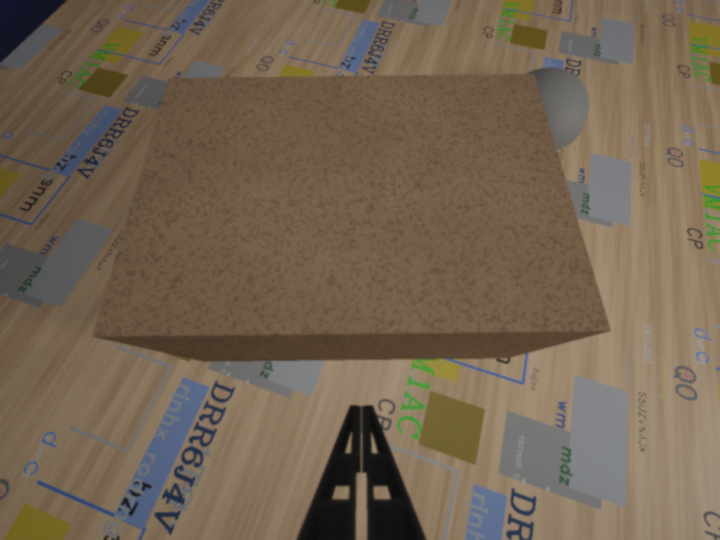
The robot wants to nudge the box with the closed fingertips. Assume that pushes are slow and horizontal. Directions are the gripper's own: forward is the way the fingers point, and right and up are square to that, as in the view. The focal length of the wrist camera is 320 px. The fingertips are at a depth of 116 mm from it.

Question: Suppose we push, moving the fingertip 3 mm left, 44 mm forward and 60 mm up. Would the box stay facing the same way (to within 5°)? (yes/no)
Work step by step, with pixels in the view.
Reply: The push goes from (361, 412) to (355, 229).
In the view, it goes mostly up.
The center of mass is at (353, 231). Projected to the push's height, it's at (352, 207).
The push's line passes through the center of mass.
Pushing up, through the center of mass, slides it with almost no turn.
Answer: yes

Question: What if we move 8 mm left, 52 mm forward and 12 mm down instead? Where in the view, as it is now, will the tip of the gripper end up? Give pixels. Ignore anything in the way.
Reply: (345, 365)

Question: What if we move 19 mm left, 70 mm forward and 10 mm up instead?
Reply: (327, 313)

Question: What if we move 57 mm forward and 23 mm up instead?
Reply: (361, 298)

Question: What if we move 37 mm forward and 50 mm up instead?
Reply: (361, 254)

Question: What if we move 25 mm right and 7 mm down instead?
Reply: (430, 428)

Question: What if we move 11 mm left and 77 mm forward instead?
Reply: (342, 324)

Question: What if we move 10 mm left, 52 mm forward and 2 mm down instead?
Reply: (341, 348)

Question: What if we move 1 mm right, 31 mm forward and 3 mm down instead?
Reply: (363, 372)
